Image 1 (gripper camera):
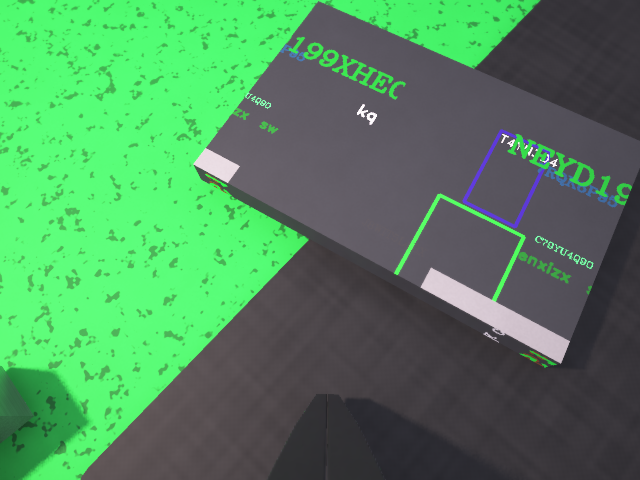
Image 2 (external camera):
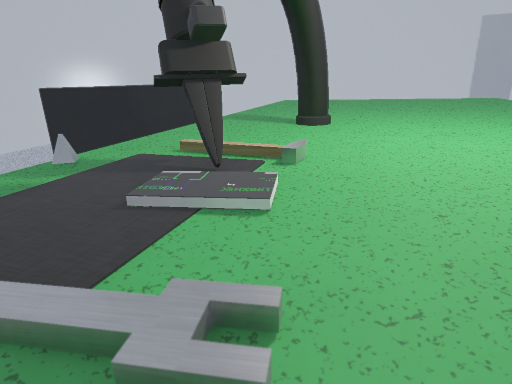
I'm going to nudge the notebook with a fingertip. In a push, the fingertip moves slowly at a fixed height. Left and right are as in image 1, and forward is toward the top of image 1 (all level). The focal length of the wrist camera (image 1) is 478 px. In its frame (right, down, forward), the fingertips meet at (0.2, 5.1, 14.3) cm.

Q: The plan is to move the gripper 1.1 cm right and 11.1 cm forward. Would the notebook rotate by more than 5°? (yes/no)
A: yes

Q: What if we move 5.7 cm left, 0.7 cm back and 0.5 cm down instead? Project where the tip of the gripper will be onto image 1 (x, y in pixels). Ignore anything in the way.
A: (141, 434)
